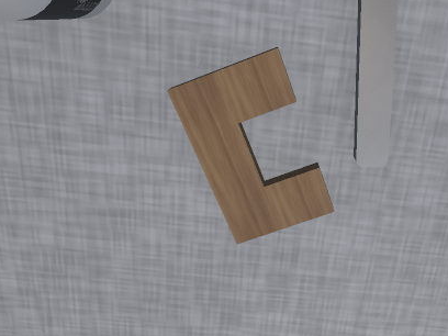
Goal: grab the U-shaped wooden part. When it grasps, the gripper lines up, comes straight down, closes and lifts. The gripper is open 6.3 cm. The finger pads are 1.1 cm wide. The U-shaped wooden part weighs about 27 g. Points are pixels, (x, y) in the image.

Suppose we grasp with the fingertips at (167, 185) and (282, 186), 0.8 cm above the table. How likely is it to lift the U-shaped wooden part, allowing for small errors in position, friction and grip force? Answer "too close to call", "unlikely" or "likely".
unlikely
